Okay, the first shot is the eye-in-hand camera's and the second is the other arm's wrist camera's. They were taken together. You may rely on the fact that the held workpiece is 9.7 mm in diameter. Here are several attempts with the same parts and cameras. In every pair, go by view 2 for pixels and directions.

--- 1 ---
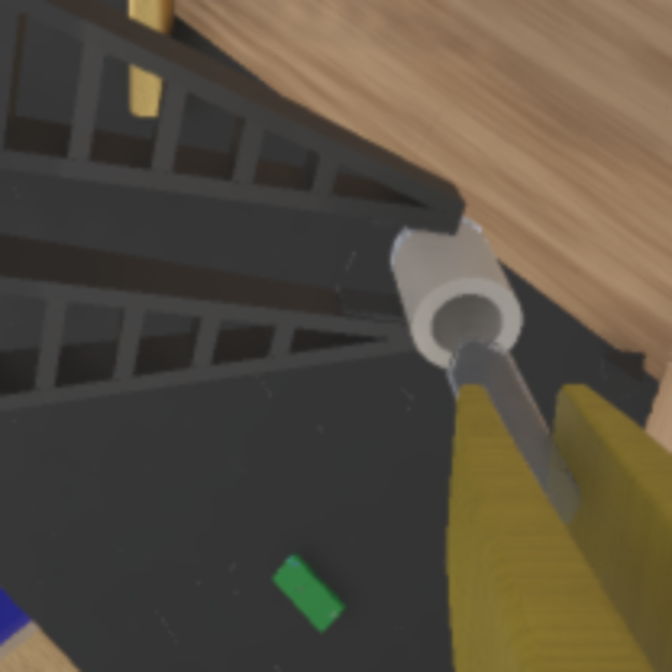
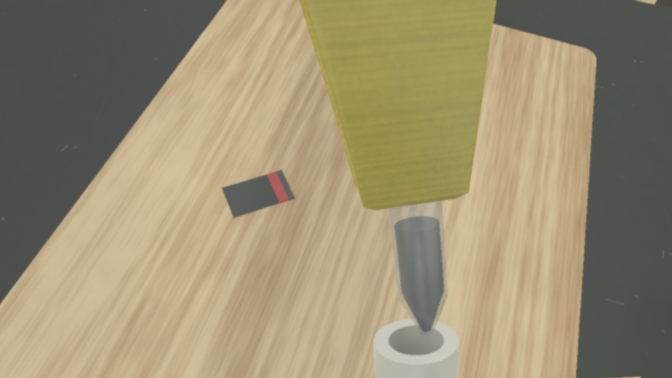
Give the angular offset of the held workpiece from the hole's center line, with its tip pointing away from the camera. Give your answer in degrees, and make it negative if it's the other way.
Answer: 2

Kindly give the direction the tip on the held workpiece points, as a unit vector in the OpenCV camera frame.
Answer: [0.08, 0.92, 0.39]

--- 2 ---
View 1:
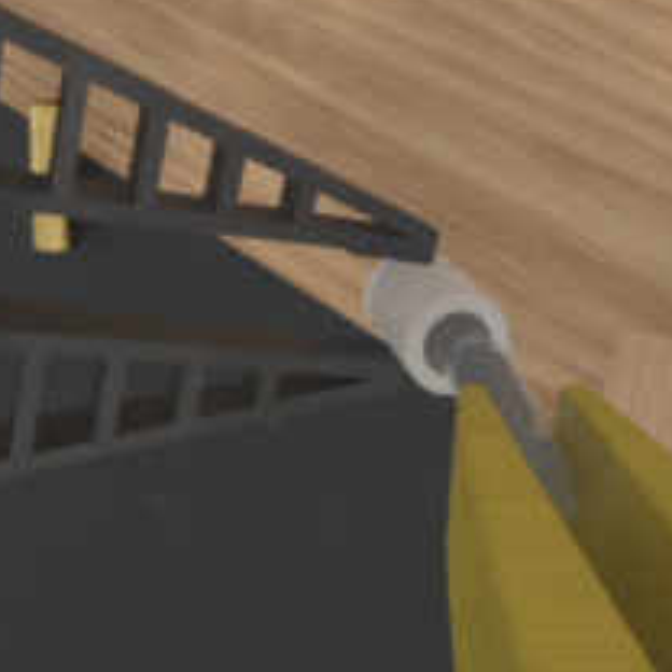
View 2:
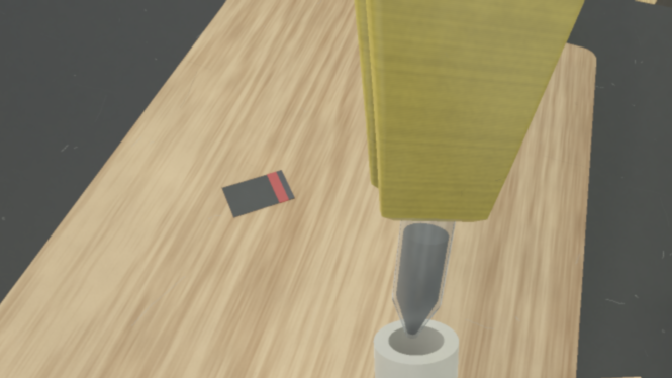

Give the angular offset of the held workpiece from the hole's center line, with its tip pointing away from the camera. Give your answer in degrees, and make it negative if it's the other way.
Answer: 8

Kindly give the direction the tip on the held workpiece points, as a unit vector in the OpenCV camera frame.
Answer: [-0.13, 0.86, 0.49]

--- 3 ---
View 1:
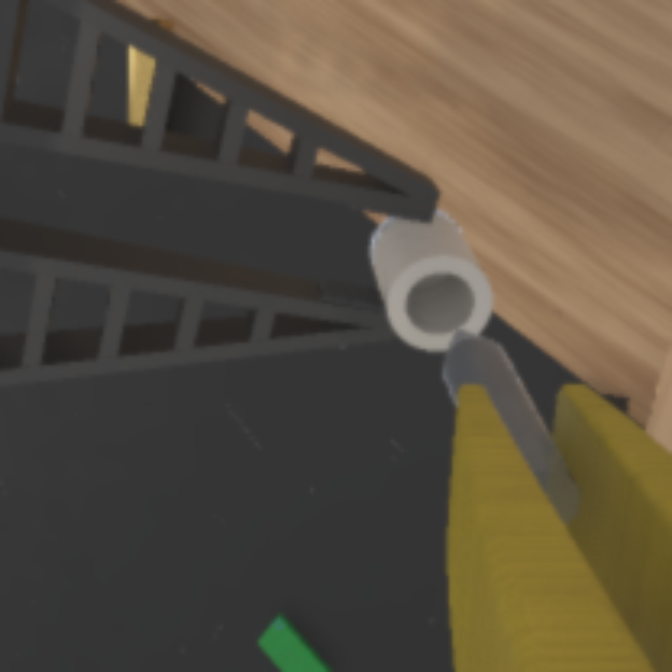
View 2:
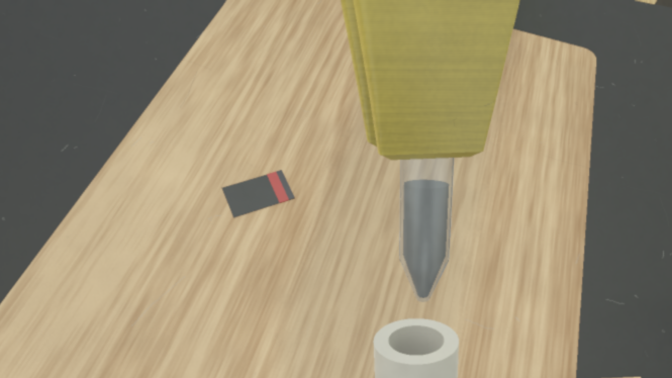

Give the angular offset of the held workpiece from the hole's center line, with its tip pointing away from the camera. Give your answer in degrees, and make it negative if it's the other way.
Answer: -2

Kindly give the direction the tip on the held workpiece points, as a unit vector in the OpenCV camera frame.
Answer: [-0.03, 0.94, 0.33]

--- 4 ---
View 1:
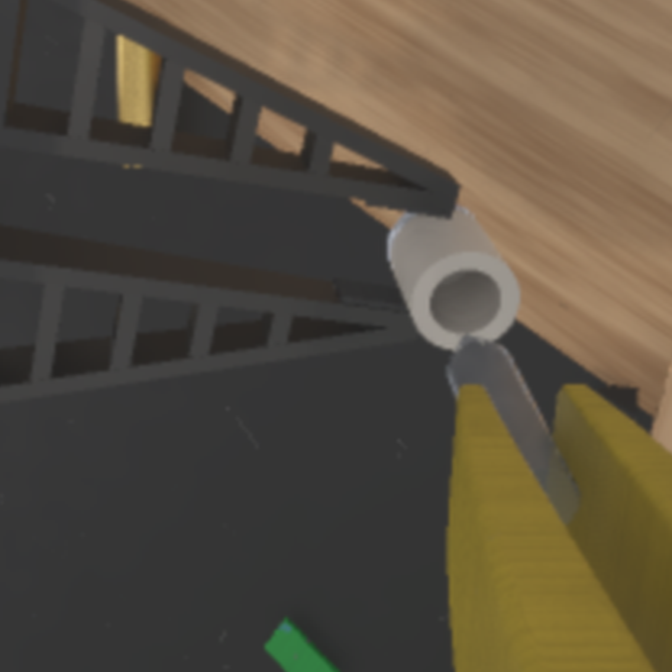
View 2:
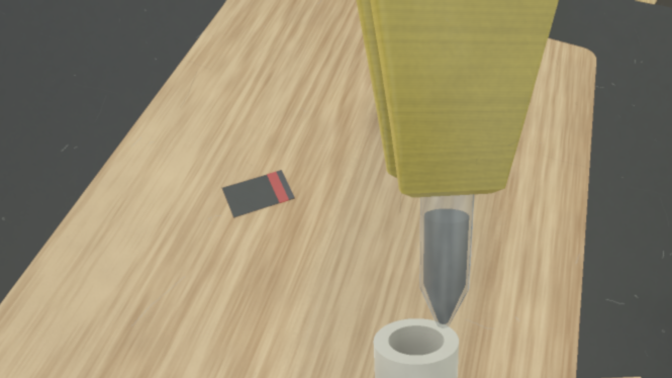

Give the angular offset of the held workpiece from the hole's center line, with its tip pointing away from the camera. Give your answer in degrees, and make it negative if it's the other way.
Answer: 2

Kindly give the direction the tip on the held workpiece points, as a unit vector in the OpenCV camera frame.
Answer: [-0.01, 0.92, 0.39]
